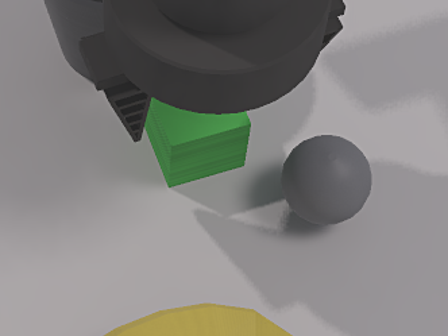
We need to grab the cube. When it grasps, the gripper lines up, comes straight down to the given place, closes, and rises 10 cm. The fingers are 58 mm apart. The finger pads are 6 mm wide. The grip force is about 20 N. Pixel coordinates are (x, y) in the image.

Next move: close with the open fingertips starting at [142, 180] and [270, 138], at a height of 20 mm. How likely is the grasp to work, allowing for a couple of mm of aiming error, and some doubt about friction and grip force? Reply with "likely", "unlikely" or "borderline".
borderline
